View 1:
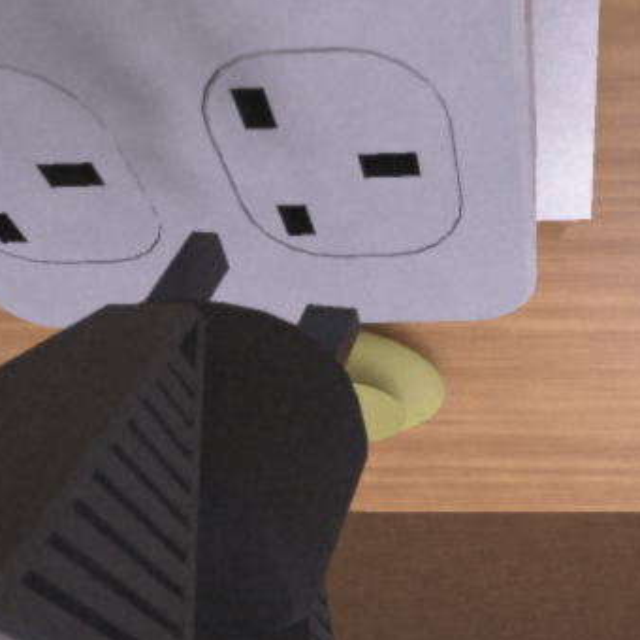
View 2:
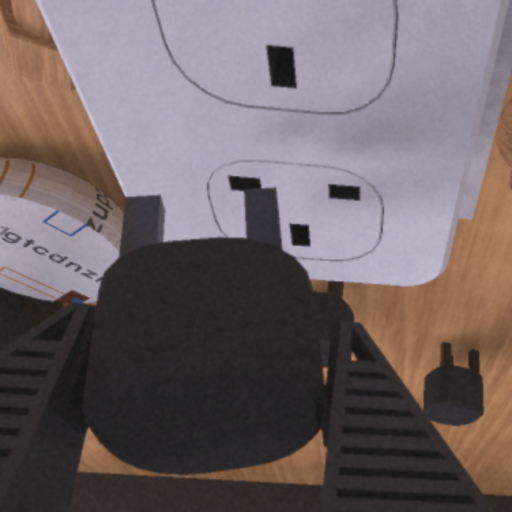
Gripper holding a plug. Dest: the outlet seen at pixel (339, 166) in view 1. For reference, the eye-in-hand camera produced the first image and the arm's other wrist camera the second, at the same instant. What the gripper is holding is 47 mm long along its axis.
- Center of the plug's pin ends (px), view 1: [289, 309]
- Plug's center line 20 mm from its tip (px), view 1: [241, 402]
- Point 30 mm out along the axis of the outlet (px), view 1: [313, 332]
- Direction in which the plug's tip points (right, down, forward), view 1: [0.18, -0.74, 0.65]
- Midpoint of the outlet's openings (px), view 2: [298, 215]
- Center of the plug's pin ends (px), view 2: [212, 233]
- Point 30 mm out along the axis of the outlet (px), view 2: [281, 325]
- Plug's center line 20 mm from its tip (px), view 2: [213, 305]
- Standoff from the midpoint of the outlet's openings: 14.4 mm
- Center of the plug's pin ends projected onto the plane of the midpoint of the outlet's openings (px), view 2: [224, 181]
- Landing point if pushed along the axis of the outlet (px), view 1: [302, 239]
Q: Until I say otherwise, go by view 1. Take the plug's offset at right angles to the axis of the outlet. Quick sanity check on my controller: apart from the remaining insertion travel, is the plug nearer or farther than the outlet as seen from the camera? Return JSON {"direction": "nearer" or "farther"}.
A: {"direction": "farther"}
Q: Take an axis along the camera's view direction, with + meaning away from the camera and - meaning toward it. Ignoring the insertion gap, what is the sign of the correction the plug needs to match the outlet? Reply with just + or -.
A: -
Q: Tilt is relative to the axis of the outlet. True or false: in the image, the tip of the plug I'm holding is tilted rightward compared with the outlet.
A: True
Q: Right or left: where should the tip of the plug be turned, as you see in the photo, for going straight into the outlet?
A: left
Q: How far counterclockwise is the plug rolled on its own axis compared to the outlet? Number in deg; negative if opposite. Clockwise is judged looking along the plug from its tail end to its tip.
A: 0
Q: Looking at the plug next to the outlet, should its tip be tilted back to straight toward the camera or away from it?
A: Its tip should be tilted back toward the camera.
